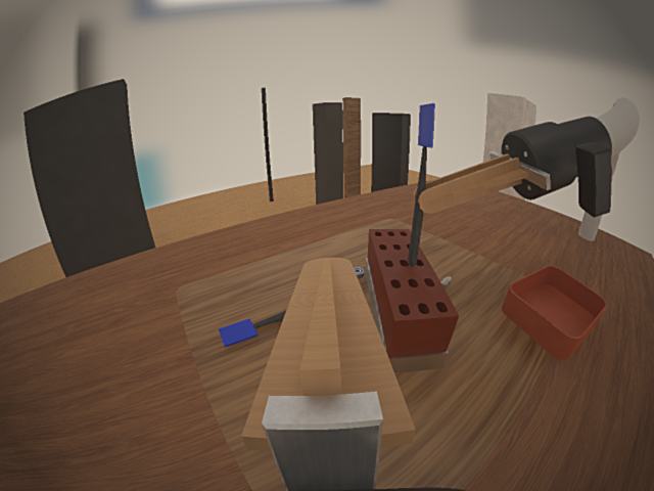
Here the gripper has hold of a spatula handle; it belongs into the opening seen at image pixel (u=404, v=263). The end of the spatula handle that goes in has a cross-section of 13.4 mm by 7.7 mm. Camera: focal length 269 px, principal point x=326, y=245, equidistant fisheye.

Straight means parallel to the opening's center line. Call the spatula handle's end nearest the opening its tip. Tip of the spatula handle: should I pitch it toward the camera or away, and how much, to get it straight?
Away, 3°
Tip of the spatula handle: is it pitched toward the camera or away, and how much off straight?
Toward, 3°
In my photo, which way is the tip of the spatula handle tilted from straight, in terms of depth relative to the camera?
Toward the camera
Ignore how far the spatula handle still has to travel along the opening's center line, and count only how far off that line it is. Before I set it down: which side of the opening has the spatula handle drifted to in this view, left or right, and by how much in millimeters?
Right, 7.9 millimeters
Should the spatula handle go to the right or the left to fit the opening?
It should go to the left.
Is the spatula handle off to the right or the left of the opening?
It's off to the right.
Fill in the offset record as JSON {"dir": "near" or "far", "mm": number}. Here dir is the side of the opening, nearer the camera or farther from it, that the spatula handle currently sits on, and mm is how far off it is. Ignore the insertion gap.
{"dir": "near", "mm": 6.1}
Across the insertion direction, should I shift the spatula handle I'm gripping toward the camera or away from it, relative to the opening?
I should shift it away from the camera.
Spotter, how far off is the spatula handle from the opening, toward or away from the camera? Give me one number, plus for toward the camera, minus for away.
+6.1 mm
